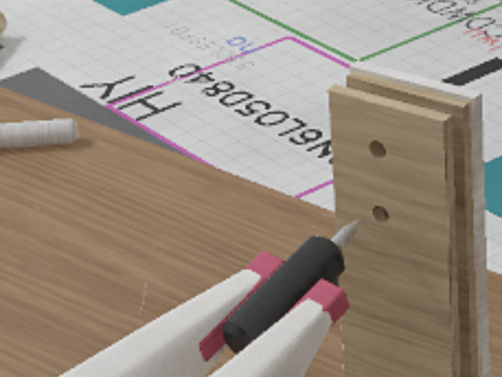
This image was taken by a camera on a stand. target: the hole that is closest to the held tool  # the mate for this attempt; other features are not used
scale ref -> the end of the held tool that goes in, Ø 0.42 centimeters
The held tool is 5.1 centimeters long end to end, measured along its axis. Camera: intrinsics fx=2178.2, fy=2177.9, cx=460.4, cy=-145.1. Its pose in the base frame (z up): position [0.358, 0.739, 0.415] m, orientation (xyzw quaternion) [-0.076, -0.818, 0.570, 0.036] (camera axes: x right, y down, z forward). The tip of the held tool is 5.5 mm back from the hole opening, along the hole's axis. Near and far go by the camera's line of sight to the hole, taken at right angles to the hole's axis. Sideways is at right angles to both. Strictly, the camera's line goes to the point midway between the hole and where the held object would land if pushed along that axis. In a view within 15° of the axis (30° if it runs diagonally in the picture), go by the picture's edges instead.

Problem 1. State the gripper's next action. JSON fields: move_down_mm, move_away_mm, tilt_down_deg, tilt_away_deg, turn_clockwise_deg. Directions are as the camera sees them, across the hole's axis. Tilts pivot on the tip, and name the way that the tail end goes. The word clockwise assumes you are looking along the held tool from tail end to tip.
{"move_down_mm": 2.2, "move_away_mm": -1.2, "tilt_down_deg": -7, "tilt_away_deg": -19, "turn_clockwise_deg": 0}
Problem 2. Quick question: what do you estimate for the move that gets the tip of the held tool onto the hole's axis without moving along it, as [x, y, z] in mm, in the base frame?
[-1.8, 1.6, -0.7]
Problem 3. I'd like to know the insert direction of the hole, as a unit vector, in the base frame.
[-0.67, -0.75, 0.00]
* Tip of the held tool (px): [361, 218]
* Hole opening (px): [380, 214]
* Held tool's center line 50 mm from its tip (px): [237, 343]
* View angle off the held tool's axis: 64.5°
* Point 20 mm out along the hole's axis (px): [338, 247]
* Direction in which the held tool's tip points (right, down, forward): [0.62, -0.55, 0.56]
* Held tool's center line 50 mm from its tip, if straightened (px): [249, 305]
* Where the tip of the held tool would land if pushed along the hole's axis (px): [373, 210]
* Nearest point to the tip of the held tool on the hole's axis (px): [369, 223]
